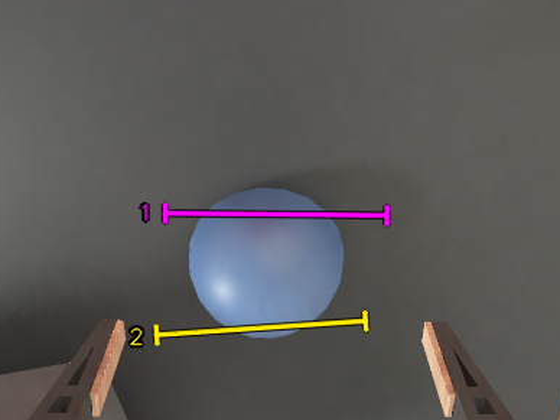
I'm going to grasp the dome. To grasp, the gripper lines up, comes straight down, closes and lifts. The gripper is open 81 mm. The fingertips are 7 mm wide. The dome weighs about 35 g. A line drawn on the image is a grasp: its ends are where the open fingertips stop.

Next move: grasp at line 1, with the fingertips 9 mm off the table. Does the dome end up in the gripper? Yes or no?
No
